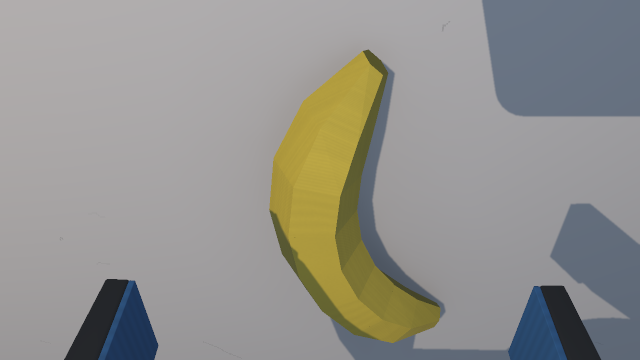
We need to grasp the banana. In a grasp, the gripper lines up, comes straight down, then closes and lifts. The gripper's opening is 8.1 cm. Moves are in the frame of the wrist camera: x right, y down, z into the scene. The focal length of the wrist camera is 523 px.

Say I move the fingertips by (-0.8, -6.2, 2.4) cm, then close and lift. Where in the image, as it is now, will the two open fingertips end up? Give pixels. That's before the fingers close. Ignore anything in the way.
(149, 57) and (455, 58)

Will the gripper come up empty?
Yes.
